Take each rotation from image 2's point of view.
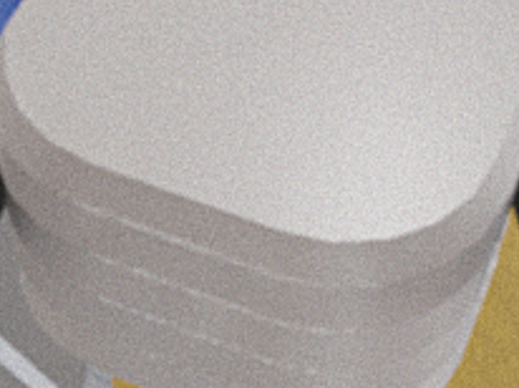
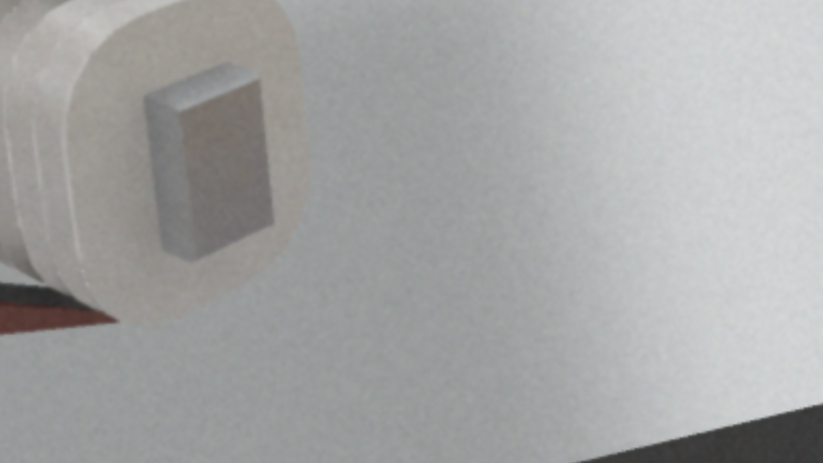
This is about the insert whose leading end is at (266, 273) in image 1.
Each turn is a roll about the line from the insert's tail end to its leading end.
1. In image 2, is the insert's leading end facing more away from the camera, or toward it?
Toward
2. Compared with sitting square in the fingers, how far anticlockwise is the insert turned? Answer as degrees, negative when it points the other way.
20
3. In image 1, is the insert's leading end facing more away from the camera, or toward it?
Away
